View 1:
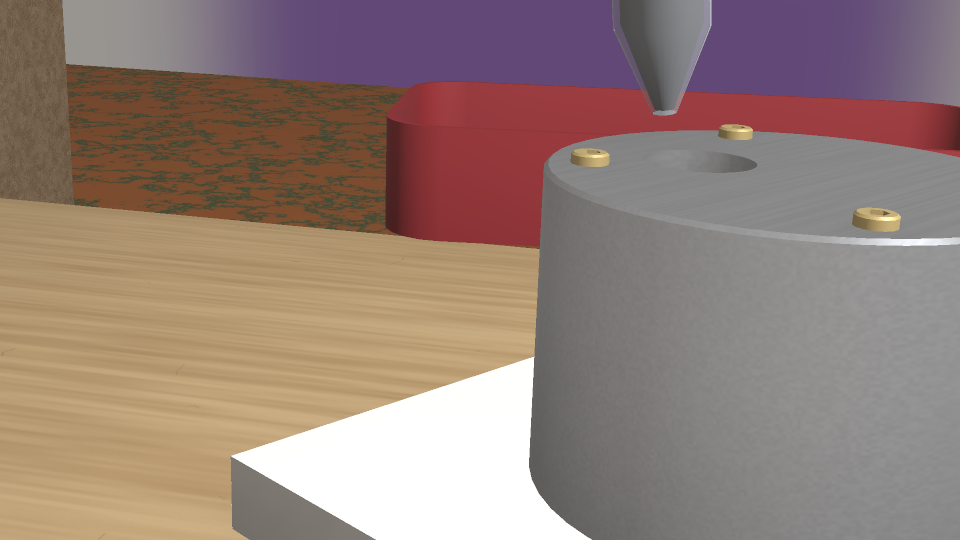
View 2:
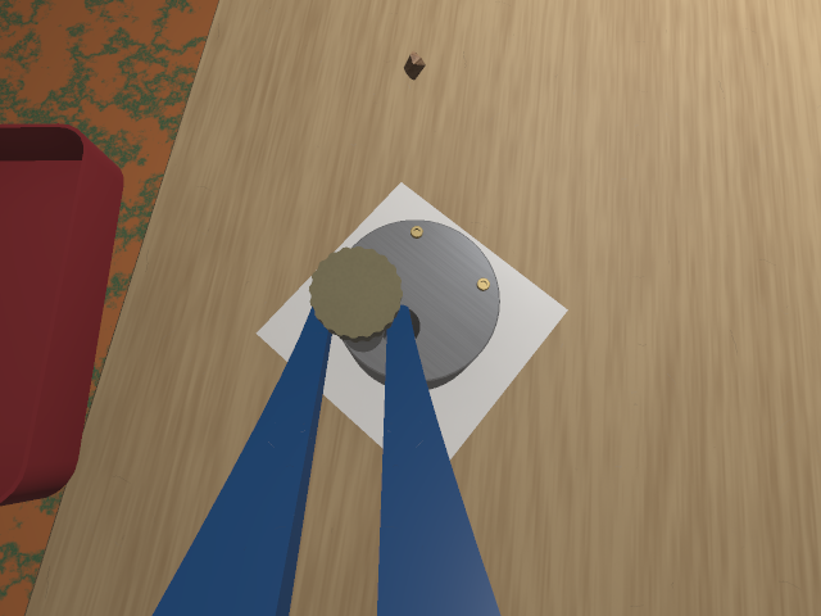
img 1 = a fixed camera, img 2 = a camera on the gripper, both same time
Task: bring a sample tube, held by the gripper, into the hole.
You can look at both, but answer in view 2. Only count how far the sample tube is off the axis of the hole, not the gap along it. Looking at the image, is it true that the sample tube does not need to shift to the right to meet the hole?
No
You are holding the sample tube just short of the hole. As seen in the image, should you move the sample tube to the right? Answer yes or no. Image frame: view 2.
Yes
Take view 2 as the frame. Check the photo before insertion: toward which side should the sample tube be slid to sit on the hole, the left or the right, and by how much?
The right, 17.0 mm
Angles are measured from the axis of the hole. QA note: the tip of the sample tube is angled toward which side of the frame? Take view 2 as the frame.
Left
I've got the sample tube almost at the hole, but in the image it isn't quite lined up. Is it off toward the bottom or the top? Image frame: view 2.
bottom
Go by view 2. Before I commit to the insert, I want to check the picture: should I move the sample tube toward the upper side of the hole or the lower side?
Move it toward the upper side in the picture.
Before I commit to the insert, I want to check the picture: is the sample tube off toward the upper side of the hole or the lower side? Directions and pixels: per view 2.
It's off toward the lower side in the picture.
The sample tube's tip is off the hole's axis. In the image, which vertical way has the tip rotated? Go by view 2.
Up
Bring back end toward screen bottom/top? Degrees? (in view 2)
Toward screen top, 6°
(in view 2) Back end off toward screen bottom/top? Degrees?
Toward screen bottom, 6°
